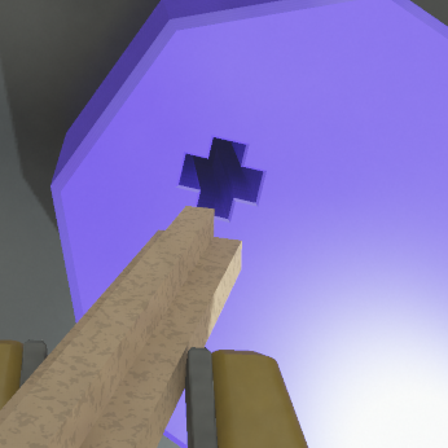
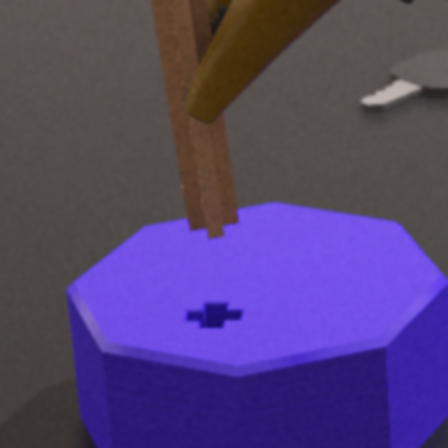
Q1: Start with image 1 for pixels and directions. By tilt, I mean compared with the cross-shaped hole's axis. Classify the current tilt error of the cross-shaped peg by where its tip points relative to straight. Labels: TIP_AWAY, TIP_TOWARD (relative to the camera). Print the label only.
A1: TIP_AWAY

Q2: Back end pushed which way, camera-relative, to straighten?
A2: Away from the camera.

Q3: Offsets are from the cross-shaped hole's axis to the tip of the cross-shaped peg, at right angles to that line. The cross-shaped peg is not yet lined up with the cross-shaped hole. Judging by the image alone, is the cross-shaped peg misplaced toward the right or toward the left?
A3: Toward the left

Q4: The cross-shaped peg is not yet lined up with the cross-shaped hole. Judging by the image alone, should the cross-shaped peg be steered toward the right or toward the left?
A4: Toward the right

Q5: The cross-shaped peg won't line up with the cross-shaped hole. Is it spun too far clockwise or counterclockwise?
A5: It's spun 12° too far counterclockwise.

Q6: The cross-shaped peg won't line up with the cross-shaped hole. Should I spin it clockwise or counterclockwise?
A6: Spin it 12° clockwise.

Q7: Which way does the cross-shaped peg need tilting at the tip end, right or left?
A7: Left

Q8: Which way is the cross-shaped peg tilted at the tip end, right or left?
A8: Right

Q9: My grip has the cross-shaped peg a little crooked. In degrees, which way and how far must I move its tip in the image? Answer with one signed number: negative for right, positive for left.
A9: 14°
